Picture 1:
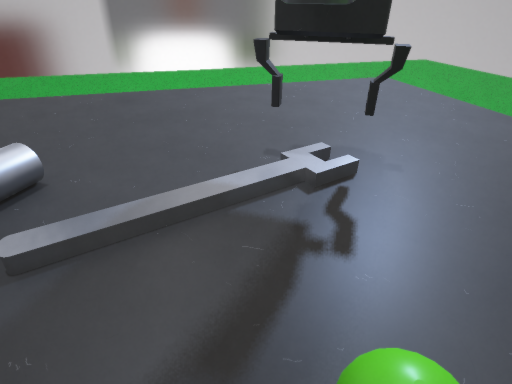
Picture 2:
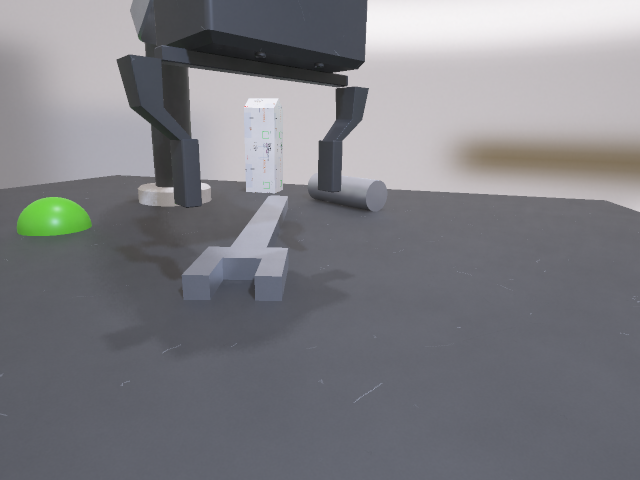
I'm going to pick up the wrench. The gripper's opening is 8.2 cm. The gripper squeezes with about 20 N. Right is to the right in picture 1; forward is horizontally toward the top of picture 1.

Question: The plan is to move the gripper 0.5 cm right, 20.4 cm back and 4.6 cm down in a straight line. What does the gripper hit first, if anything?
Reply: Nothing
